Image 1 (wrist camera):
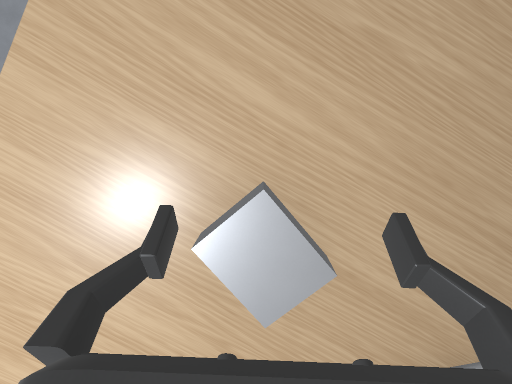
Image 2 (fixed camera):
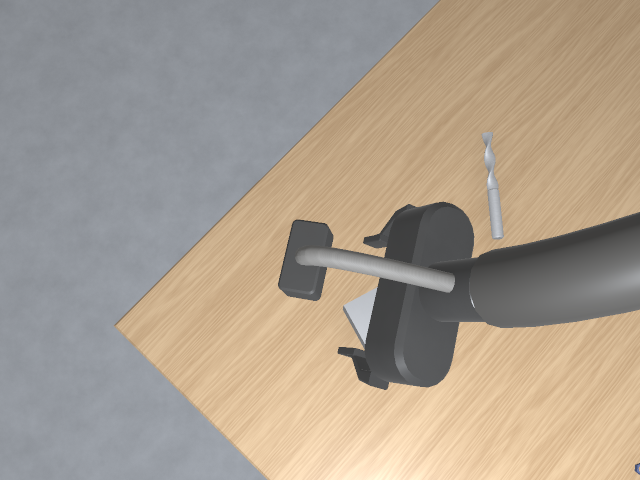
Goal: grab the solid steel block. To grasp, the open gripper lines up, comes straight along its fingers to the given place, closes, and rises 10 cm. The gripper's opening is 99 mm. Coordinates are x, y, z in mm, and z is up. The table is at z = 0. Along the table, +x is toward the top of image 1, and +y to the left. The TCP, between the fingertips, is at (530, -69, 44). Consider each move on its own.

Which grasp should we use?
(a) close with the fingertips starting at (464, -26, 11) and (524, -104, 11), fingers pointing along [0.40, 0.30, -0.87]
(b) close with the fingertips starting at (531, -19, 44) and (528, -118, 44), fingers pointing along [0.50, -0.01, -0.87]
(a)

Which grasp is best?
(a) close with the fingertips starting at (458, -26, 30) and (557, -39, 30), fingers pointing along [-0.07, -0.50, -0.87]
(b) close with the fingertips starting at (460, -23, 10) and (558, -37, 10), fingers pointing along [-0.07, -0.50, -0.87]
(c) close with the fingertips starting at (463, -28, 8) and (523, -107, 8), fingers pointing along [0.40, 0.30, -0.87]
(c)

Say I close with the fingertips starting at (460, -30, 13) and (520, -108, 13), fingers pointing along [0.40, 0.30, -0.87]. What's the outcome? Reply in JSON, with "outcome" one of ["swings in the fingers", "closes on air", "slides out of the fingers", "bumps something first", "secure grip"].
{"outcome": "secure grip"}

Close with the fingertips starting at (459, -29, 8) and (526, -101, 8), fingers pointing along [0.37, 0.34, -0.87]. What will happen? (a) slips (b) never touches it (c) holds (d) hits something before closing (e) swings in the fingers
c

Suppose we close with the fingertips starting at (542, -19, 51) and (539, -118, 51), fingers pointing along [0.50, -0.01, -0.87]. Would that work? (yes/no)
no

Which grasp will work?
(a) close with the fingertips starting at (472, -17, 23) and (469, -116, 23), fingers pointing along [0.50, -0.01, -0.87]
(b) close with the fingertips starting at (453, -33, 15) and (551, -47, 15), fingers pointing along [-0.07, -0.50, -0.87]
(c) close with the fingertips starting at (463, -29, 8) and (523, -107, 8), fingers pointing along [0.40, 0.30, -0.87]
(c)
